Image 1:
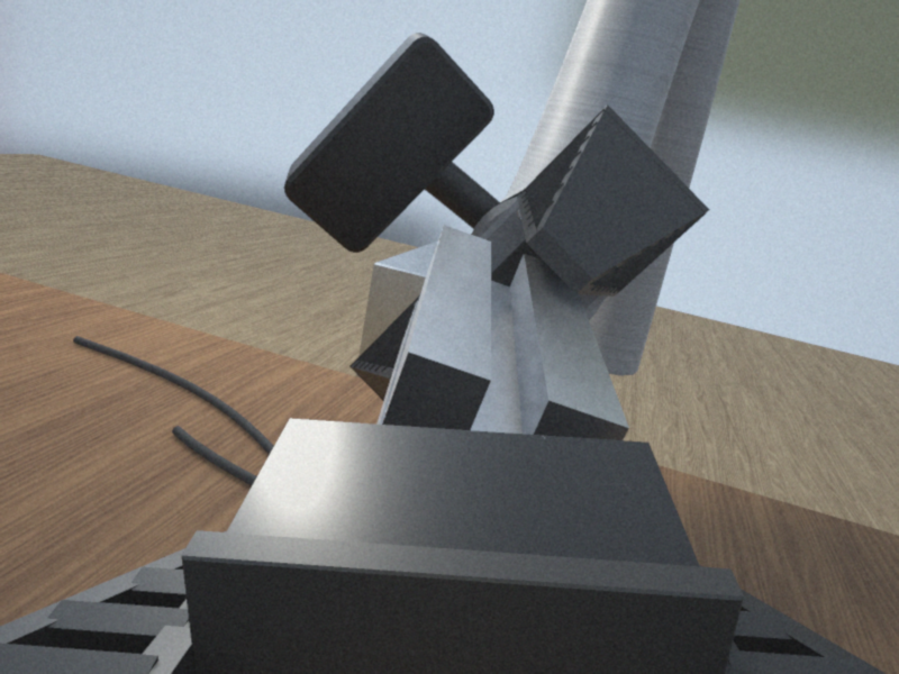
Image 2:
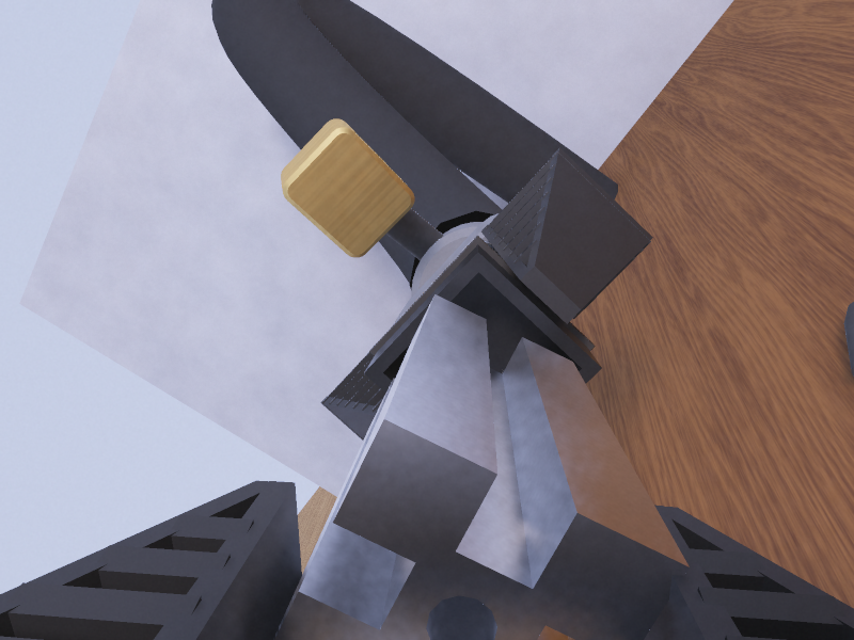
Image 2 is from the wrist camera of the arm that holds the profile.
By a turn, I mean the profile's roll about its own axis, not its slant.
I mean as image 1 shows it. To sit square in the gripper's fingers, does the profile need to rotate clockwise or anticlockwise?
clockwise

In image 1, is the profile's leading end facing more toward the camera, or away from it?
toward
